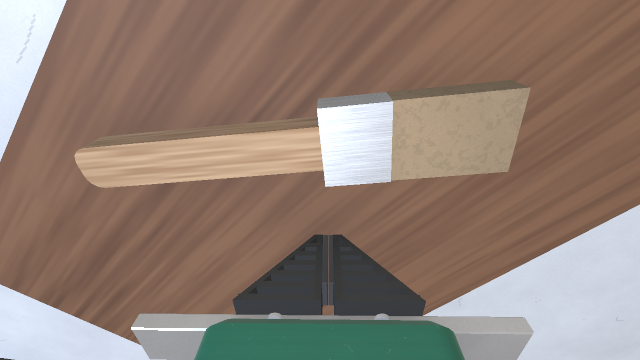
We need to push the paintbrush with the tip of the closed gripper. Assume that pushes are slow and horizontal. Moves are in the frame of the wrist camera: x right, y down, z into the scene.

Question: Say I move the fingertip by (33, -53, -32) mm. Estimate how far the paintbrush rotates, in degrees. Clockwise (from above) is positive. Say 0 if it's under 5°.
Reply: -18

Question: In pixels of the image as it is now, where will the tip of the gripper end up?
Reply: (416, 125)

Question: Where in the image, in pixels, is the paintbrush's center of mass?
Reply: (314, 144)

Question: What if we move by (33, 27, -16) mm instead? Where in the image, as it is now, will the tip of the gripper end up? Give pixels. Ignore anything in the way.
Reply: (404, 316)
